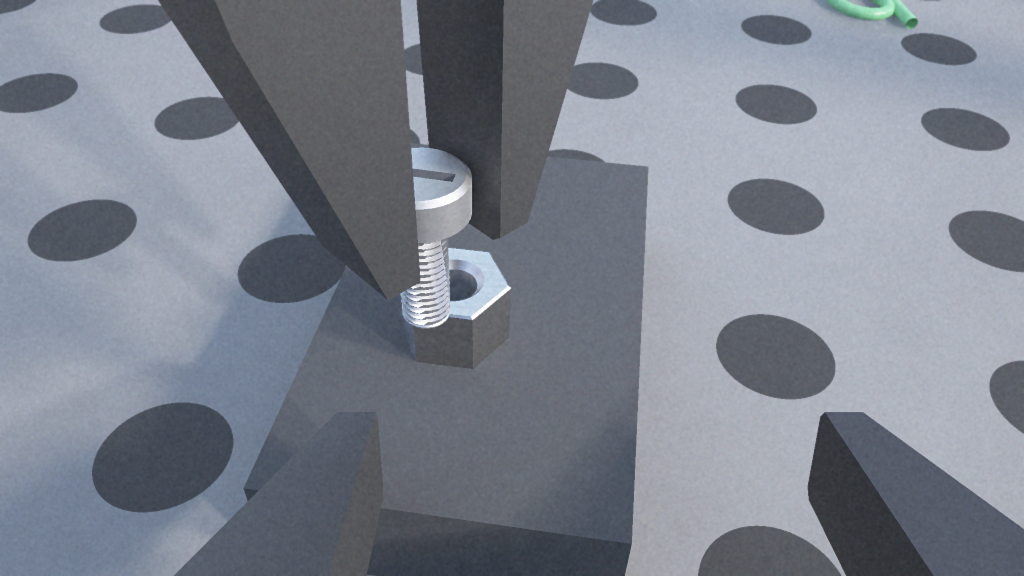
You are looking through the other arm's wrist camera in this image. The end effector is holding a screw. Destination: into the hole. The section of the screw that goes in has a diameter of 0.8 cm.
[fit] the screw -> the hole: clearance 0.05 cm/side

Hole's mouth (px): (452, 279)
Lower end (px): (426, 313)
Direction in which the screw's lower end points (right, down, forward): [-0.03, 0.75, 0.67]
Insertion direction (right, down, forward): [-0.02, 0.74, 0.67]
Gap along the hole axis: 5 mm
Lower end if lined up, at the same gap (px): (452, 259)
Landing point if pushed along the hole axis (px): (427, 333)

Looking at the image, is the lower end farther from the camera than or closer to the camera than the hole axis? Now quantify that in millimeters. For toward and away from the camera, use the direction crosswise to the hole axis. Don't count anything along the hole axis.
Closer, 14 mm

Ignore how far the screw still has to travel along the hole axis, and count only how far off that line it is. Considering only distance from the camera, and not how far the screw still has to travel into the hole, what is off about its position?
It is too close to the camera

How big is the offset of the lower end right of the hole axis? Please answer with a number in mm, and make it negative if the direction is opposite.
-5

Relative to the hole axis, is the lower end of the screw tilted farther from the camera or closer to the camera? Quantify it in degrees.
0°

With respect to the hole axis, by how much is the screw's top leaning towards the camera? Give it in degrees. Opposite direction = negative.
0

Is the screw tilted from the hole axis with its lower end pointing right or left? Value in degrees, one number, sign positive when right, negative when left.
0

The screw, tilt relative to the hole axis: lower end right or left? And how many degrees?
0°
